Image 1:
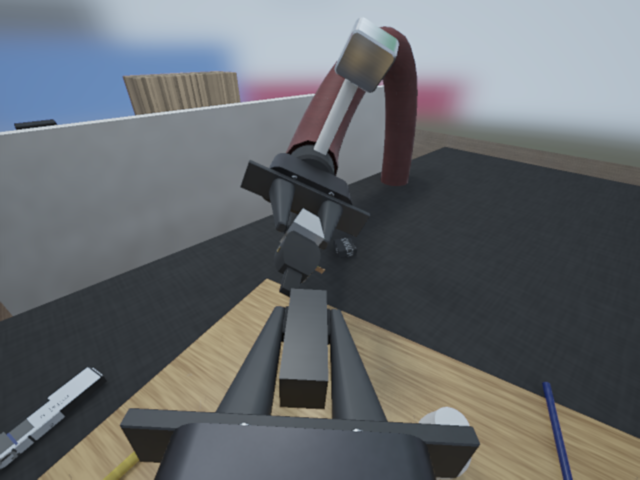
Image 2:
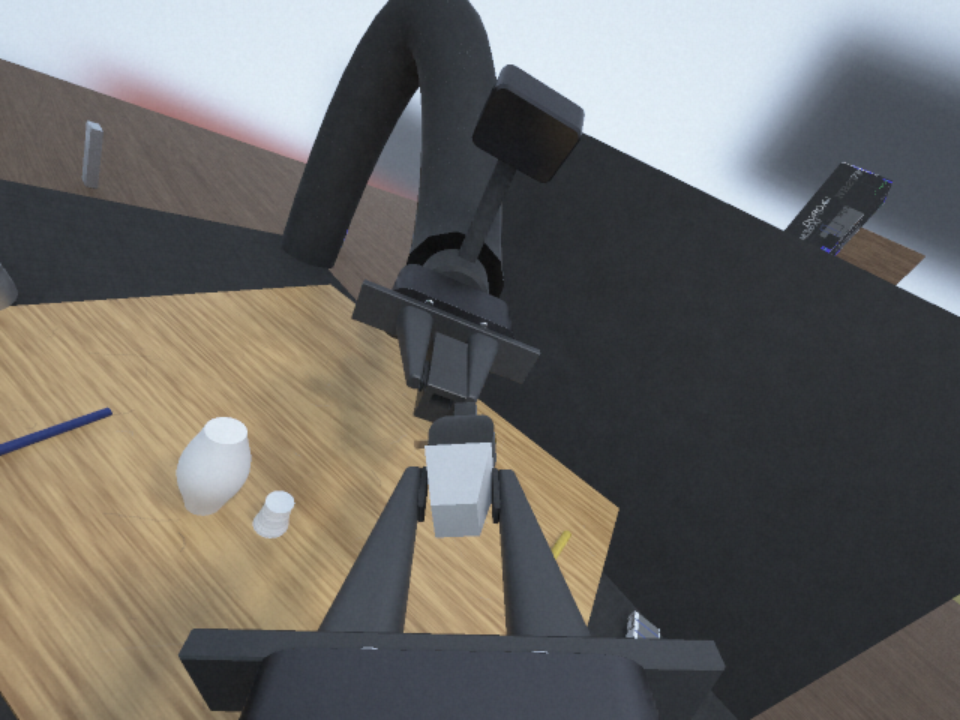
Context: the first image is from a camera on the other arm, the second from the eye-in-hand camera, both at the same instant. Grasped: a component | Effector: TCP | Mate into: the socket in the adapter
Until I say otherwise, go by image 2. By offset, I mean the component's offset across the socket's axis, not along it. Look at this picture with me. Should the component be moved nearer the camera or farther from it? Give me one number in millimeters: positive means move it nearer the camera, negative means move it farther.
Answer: +1.9 mm
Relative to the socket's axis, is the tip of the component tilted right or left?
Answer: Right
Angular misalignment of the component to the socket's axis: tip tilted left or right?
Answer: Right
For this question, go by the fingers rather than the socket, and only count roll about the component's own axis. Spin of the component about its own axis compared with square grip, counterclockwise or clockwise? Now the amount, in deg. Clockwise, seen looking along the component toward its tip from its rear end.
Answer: 6.7° counterclockwise
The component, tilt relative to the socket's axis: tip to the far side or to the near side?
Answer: Far side
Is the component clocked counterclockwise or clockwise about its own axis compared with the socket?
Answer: Counterclockwise
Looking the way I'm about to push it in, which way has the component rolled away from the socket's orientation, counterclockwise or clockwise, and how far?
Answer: Counterclockwise, 28.8°.
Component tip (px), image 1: [288, 293]
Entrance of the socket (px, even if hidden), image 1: [308, 298]
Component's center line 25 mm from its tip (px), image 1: [295, 262]
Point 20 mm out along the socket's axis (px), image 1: [310, 275]
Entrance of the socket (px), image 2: [441, 401]
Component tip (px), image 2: [466, 407]
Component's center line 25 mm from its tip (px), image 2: [463, 436]
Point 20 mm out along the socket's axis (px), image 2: [438, 430]
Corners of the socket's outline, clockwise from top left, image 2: [433, 393], [454, 400], [449, 410], [428, 402]
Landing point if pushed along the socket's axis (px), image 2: [466, 406]
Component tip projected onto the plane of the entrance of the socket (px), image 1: [288, 294]
